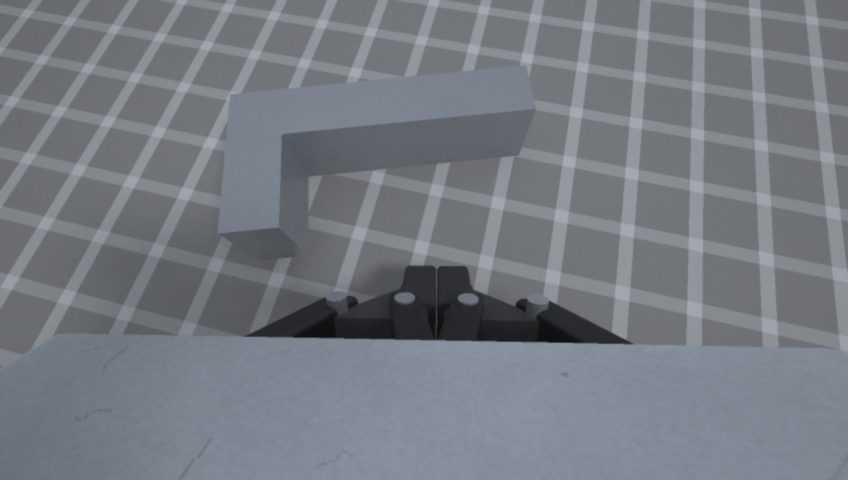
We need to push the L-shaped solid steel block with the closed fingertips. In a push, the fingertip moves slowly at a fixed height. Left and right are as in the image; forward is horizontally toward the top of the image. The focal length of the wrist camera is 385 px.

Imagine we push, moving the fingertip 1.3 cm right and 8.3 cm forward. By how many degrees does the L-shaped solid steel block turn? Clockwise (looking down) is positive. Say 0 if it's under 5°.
-37

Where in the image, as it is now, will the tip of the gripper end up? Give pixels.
(471, 74)

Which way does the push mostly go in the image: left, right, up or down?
up
